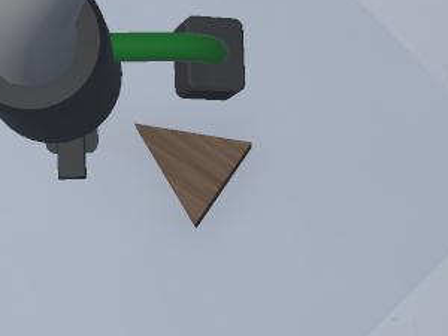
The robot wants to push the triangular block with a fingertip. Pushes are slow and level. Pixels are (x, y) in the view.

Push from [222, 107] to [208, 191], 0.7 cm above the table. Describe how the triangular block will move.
It slides, and turns clockwise by about 60° (seen from above).

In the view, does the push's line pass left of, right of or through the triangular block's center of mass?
Right of it

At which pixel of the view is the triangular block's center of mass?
[194, 166]
